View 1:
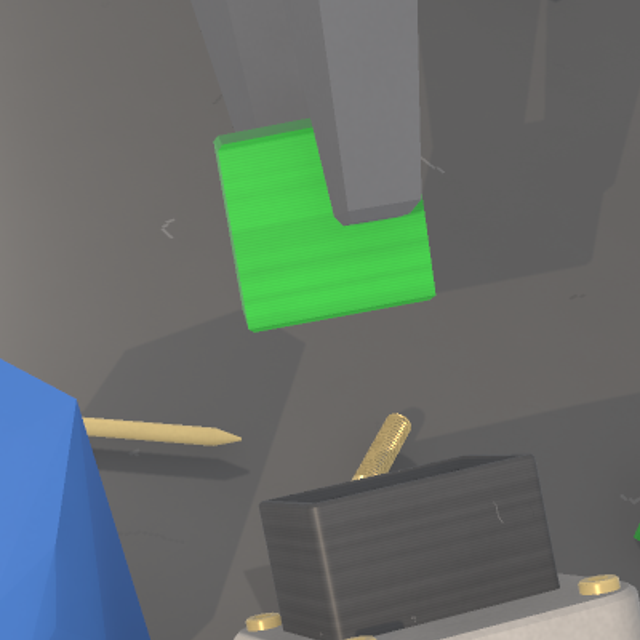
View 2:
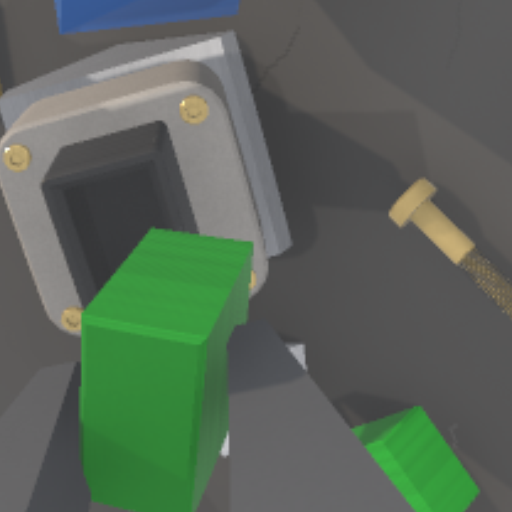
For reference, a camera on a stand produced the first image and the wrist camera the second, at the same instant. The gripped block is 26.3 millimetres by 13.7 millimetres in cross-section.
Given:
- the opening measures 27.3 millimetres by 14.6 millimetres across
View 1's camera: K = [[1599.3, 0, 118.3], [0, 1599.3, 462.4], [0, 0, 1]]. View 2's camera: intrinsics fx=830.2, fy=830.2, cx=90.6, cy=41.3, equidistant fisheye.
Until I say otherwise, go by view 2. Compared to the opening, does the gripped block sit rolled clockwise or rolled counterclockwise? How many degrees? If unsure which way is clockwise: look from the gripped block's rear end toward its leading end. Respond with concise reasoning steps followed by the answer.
Across its leading end, its midline runs from [154, 313] to [241, 327]
Matched to the opening, that would run from [156, 325] to [240, 314]
So it's rolled about 19° clockwise
So: clockwise, 19°
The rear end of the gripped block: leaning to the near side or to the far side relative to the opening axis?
far side
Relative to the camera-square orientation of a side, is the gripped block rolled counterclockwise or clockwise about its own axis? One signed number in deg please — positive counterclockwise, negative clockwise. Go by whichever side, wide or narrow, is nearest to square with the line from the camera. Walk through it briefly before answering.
Across its leading end, its midline runs from [154, 313] to [241, 327]
Square to the camera, that would run from [158, 299] to [237, 340]
So it's rolled about 21° counterclockwise
So: 21
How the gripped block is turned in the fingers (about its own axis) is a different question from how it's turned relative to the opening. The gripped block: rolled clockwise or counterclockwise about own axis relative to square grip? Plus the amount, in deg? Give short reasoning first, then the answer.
Across its leading end, its midline runs from [154, 313] to [241, 327]
Square in the fingers, that would run from [156, 325] to [240, 314]
So it's rolled about 19° clockwise
So: clockwise, 19°
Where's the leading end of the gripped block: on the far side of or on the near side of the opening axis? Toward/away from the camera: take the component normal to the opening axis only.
near side
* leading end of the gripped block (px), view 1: [336, 307]
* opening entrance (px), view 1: [393, 478]
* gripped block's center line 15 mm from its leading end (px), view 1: [320, 204]
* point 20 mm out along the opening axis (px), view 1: [365, 335]
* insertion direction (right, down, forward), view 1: [0.20, 0.98, 0.05]
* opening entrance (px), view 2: [128, 256]
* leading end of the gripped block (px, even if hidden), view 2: [197, 320]
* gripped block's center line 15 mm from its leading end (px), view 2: [166, 376]
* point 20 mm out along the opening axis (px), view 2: [116, 313]
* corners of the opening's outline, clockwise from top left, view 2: [60, 193], [147, 170], [192, 316], [109, 335]
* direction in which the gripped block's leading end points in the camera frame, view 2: [0.36, -0.16, 0.92]
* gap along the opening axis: 24.7 mm
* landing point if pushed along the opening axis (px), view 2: [198, 248]
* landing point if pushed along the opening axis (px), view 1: [369, 475]
